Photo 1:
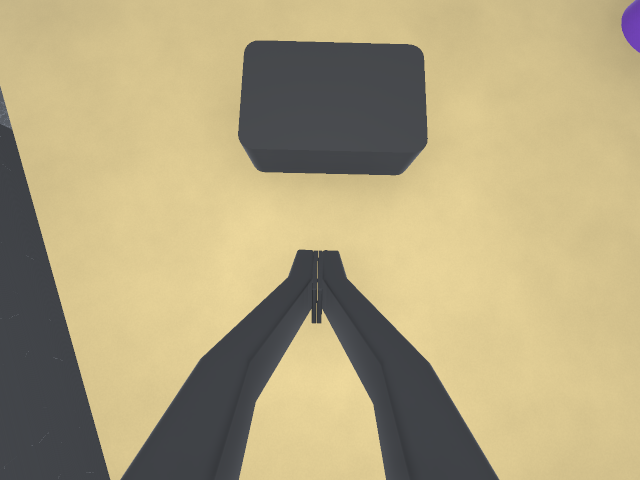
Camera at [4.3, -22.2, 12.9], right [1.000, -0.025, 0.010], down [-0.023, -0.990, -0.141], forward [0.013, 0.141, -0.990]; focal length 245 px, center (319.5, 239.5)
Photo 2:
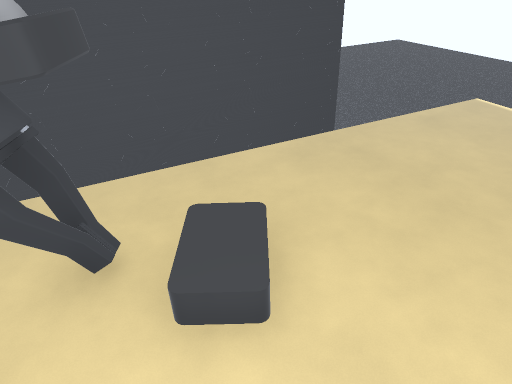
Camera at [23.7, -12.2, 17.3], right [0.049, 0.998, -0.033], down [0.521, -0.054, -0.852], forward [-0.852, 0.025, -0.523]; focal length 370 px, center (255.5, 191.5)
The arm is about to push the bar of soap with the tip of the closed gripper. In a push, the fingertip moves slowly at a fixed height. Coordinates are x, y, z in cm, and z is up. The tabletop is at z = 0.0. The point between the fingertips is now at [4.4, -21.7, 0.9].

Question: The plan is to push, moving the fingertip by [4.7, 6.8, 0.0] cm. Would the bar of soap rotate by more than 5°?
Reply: Yes

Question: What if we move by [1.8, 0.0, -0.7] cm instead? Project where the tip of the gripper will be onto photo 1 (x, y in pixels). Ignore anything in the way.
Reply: [351, 265]

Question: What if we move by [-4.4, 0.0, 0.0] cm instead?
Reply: [226, 267]
